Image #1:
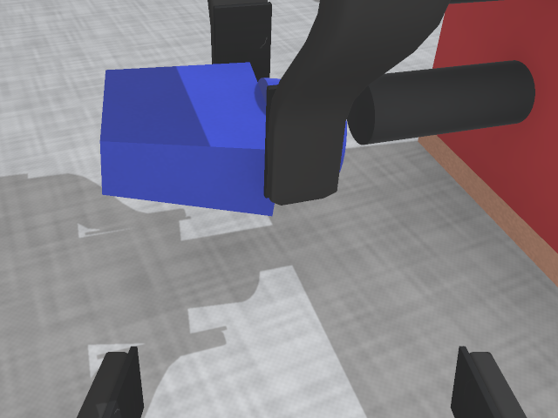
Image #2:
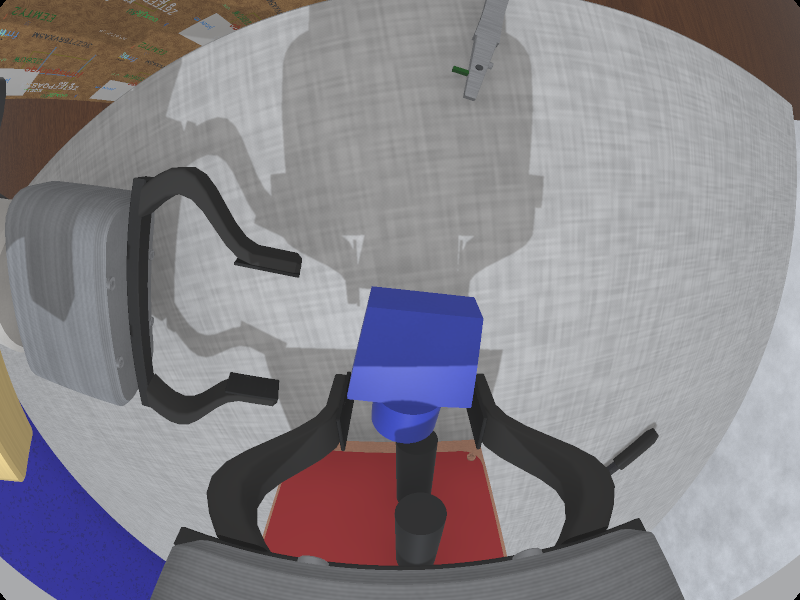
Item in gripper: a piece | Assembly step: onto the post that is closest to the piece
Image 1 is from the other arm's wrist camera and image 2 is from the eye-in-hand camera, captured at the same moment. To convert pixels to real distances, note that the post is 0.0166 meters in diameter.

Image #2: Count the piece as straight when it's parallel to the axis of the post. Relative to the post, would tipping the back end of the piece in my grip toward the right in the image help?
No

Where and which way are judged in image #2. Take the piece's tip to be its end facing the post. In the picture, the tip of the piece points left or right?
left

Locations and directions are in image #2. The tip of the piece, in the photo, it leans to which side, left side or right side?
left

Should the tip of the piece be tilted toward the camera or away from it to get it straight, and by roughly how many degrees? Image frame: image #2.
Toward the camera, 6°

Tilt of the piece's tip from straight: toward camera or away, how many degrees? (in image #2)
Away, 6°

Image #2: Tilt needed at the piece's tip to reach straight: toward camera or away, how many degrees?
Toward, 6°

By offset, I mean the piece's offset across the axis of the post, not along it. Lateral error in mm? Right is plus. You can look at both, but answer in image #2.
-5.3 mm

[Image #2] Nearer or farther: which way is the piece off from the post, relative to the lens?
Farther

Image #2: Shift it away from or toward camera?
Toward
